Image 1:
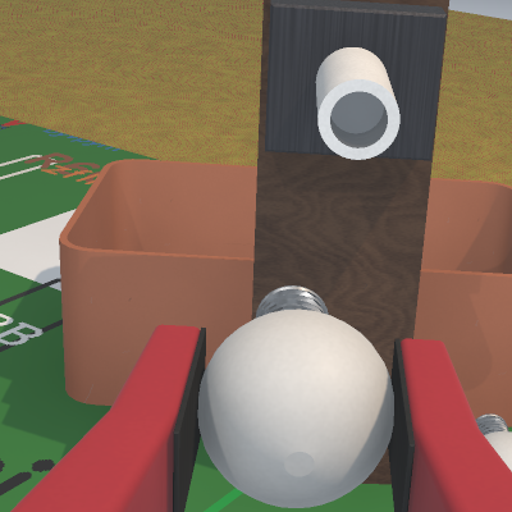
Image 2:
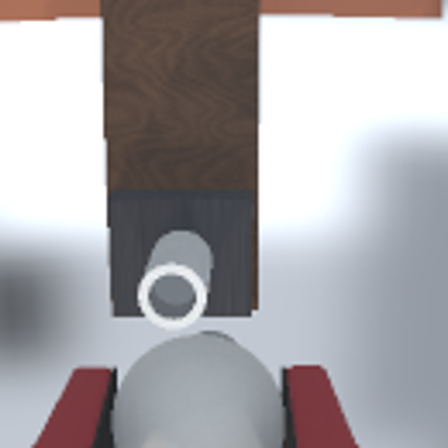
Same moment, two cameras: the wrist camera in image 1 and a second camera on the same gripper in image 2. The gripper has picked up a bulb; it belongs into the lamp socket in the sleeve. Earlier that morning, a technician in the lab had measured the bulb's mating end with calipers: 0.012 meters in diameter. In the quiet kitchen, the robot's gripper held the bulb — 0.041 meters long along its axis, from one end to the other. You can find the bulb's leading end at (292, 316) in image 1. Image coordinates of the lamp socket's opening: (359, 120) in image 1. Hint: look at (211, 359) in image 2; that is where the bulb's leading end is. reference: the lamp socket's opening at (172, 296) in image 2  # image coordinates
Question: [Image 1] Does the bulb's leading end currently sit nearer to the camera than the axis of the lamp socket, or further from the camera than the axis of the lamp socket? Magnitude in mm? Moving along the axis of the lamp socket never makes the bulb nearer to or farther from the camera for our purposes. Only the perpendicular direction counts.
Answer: Further, 11 mm
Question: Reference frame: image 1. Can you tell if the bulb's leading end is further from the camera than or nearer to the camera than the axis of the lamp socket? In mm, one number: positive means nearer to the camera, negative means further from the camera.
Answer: -11
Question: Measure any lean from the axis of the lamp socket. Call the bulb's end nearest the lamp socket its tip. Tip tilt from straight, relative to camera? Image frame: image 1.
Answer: 2.0° toward the camera.
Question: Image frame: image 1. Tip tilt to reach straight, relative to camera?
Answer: 2.0° away from the camera.
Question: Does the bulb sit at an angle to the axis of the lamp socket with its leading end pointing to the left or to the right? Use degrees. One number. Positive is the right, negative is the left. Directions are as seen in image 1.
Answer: -1.4
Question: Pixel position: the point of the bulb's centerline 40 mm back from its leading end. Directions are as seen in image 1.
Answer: (299, 458)
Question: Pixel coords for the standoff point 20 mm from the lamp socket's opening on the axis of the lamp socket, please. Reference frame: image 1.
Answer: (363, 145)
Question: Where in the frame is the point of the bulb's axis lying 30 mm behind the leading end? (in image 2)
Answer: (197, 427)
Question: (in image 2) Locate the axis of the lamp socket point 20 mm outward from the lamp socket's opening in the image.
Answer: (165, 323)
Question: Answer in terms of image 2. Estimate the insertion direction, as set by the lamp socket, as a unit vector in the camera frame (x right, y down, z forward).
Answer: [0.01, -0.37, 0.93]
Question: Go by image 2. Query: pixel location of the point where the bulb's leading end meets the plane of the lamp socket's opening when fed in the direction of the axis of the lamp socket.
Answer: (223, 249)
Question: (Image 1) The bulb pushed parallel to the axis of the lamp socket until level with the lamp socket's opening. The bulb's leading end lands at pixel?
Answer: (294, 173)
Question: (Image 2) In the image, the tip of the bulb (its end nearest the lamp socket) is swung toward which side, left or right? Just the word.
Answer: right
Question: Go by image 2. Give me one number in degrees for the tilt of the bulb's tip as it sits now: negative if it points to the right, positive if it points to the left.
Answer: -2.0°
